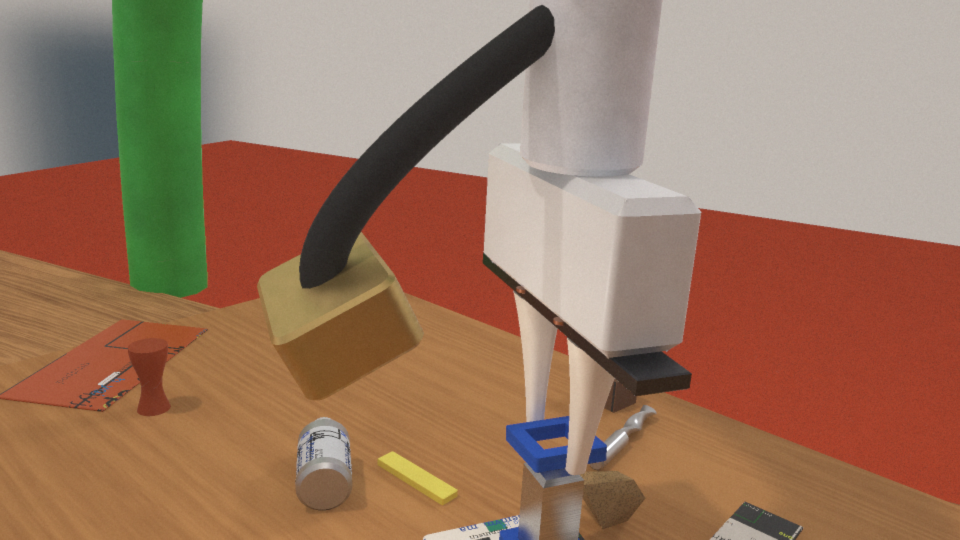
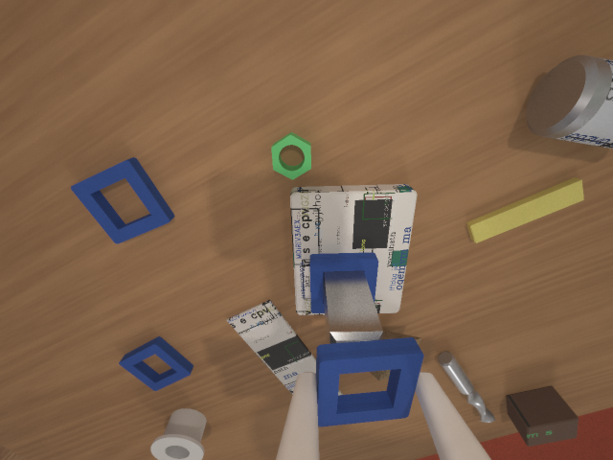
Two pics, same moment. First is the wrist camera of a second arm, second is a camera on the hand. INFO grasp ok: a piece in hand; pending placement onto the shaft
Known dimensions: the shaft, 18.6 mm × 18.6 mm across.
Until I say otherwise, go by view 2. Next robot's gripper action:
Tilt the piece's rear end 6° left, pivoting on its leading end. Move the piece 1 mm left. Then guide it straight on.
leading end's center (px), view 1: (554, 449)
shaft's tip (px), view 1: (553, 467)
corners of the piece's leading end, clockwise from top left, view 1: (504, 439), (571, 428), (607, 461), (535, 473)
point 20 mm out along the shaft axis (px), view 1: (558, 424)
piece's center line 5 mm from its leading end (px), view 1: (555, 438)
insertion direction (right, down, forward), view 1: [-0.05, 0.95, 0.31]
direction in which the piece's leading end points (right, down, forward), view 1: [-0.01, 0.97, 0.23]
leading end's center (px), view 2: (362, 374)
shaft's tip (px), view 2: (356, 355)
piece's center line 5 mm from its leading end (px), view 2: (366, 388)
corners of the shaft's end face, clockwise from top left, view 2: (336, 340), (378, 339), (375, 368), (335, 369)
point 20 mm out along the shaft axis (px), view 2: (367, 411)
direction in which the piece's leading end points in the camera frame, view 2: [-0.10, -0.44, 0.89]
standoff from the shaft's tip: 8 mm
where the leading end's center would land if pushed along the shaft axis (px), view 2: (358, 355)
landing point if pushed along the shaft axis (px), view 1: (553, 466)
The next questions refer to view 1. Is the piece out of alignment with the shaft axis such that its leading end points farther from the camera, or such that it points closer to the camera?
closer
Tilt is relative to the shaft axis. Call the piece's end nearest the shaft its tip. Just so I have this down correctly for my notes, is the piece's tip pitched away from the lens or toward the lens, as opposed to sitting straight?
Toward
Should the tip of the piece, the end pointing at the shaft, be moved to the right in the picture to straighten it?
No
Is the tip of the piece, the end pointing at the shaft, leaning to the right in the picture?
Yes
